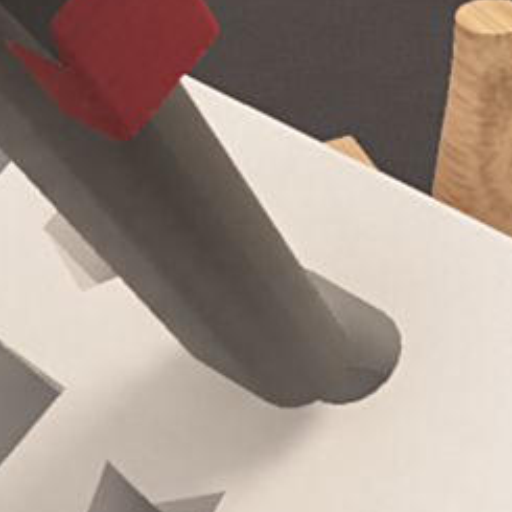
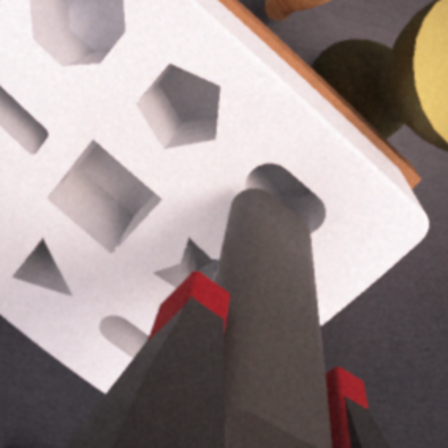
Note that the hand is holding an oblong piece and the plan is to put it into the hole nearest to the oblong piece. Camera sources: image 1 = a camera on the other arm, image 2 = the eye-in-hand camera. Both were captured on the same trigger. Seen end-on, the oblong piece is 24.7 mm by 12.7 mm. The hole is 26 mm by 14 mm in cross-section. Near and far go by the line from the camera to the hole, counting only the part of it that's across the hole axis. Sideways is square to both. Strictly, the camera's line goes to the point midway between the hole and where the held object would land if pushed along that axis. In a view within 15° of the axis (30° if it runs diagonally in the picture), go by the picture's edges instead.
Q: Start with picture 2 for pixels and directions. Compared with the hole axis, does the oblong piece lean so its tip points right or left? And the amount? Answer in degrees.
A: 0°
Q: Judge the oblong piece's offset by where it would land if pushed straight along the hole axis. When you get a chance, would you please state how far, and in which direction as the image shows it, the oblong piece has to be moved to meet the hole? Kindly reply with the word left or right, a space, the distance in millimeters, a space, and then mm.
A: right 3.9 mm
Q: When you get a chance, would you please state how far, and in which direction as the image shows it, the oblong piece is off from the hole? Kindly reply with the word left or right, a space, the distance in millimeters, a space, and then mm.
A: left 3.9 mm
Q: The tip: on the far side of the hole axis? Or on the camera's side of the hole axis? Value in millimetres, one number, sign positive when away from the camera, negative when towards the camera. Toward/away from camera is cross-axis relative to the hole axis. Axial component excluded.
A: 3.9
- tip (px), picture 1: (263, 339)
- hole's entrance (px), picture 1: (312, 332)
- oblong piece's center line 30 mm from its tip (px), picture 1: (139, 182)
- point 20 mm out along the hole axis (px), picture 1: (247, 240)
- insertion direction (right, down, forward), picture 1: [0.27, 0.39, 0.88]
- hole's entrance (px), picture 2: (285, 200)
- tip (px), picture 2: (271, 223)
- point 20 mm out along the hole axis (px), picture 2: (286, 234)
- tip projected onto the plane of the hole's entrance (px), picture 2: (271, 212)
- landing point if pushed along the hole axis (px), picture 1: (283, 365)
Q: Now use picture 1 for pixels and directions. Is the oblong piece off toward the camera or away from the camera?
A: toward the camera
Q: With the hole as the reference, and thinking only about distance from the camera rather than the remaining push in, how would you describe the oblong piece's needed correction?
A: Further from the camera
